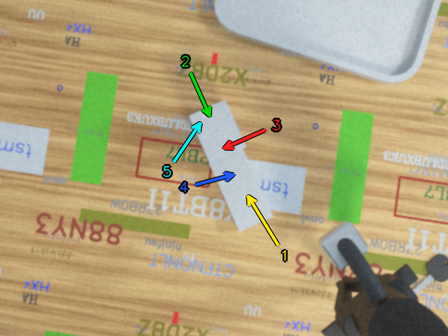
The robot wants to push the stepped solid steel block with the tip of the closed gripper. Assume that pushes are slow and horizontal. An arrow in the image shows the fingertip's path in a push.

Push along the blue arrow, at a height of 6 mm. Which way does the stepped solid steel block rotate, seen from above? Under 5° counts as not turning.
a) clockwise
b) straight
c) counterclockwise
c
